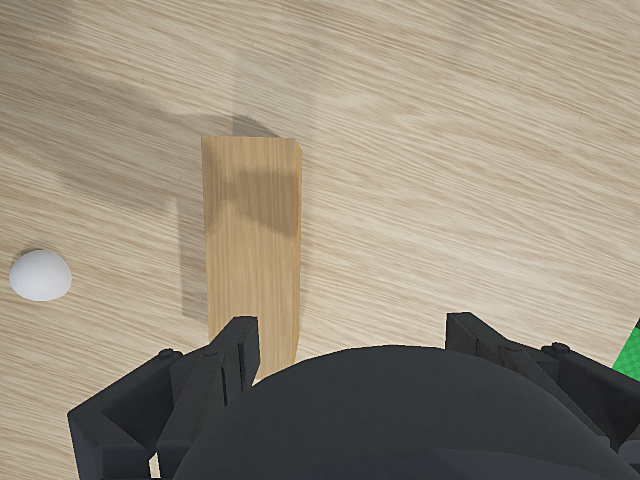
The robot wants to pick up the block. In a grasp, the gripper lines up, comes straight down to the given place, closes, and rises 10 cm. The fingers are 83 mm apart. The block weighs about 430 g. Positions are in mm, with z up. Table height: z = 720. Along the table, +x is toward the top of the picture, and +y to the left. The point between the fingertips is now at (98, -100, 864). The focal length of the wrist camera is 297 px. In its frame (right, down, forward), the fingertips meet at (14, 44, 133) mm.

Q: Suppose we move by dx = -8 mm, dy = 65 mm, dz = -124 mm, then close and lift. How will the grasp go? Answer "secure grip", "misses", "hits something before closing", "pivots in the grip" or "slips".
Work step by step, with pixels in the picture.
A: Open fingertips: (216, 275) and (312, 273)
Their height above the table: 21 mm
Way in: clear.
The fingers overlap it by 44 mm from their tips.
Width at the pads: 62 mm
Once gripped, the pads press on it head-on.
Weight: about 430 g
Center of mass: (259, 256), 19 mm horizontally from the middle of where it's gripped
The pads can hold that.
Answer: secure grip

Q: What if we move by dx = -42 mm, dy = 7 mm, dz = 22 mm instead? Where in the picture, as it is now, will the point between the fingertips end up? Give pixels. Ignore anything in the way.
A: (337, 463)

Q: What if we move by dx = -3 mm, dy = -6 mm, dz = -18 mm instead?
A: (359, 324)

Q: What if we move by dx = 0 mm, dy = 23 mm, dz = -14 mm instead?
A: (303, 323)

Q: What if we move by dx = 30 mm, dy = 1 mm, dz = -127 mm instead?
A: (338, 231)
